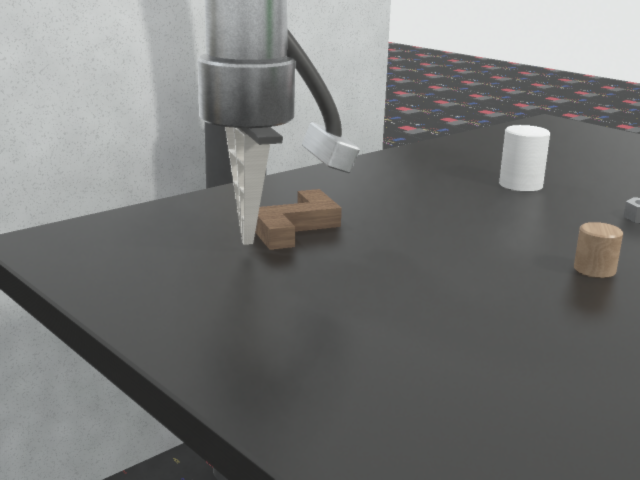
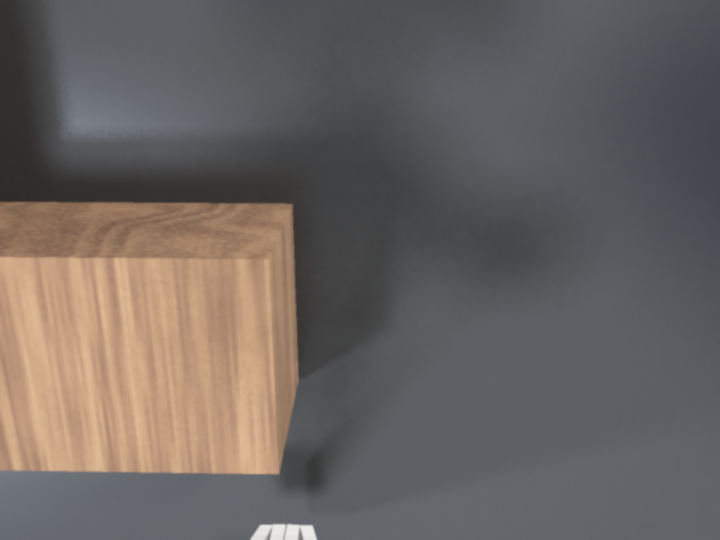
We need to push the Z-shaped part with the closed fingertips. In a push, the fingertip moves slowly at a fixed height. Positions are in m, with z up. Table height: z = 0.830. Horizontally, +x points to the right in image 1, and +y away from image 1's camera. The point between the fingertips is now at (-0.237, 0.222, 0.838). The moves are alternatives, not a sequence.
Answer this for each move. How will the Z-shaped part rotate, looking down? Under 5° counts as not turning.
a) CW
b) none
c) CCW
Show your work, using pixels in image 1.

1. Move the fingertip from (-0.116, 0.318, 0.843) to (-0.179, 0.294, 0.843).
Center of mass: (296, 217)
Path: (377, 205) to (314, 212)
The line of the push goes through the center of mass.
That leaves almost no lever to turn it.
Answer: b

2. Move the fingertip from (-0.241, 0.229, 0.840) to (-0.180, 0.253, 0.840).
Center of mass: (296, 217)
Path: (244, 238) to (313, 231)
Looking along the push, its line passes 0.039 m right of the center of mass.
Pushing on the right turns it counterclockwise.
Answer: c

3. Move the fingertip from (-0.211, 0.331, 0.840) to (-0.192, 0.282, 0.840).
Center of mass: (296, 217)
Path: (282, 202) to (300, 219)
Looking along the push, its line passes 0.001 m left of the center of mass.
That leaves almost no lever to turn it.
Answer: b

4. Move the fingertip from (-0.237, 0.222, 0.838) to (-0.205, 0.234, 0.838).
Center of mass: (296, 217)
Path: (247, 242) to (285, 238)
Looking along the push, its line passes 0.047 m right of the center of mass.
Pushing on the right turns it counterclockwise.
Answer: c

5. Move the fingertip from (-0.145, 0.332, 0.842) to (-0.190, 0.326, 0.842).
Center of mass: (296, 217)
Path: (348, 201) to (303, 202)
Looking along the push, its line passes 0.037 m right of the center of mass.
Pushing on the right turns it counterclockwise.
Answer: c

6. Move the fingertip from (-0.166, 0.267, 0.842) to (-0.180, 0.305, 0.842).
Center of mass: (296, 217)
Path: (328, 223) to (312, 209)
Looking along the push, its line passes 0.021 m right of the center of mass.
Pushing on the right turns it counterclockwise.
Answer: c

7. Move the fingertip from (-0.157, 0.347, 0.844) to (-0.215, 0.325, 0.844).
Center of mass: (296, 217)
Path: (336, 194) to (278, 199)
Looking along the push, its line passes 0.041 m right of the center of mass.
Pushing on the right turns it counterclockwise.
Answer: c

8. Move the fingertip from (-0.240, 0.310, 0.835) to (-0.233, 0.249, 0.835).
Center of mass: (296, 217)
Path: (252, 213) to (254, 235)
Looking along the push, its line passes 0.041 m right of the center of mass.
Pushing on the right turns it counterclockwise.
Answer: c
